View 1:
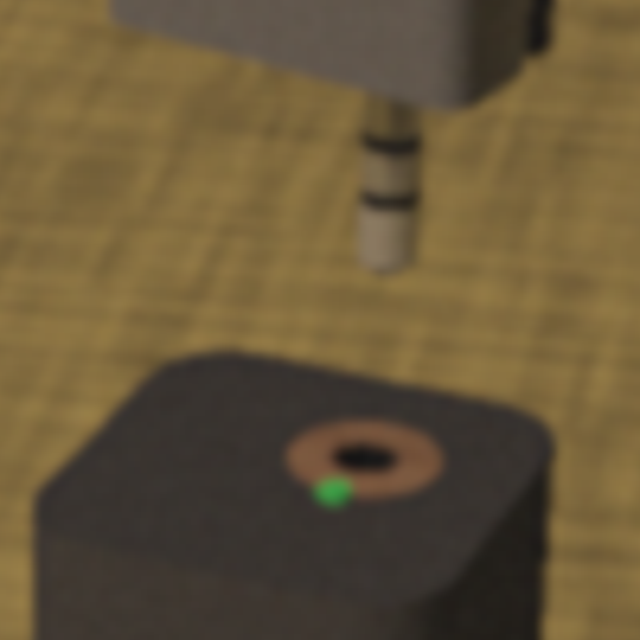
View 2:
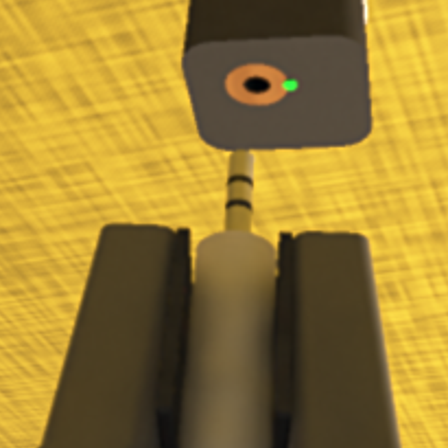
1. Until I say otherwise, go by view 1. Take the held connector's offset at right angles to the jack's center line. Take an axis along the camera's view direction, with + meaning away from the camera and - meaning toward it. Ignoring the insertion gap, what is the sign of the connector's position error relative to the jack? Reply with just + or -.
+
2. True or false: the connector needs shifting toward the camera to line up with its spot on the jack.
True
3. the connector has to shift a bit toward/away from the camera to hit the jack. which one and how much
toward, 1.4 mm
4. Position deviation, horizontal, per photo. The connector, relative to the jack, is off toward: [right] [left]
Right
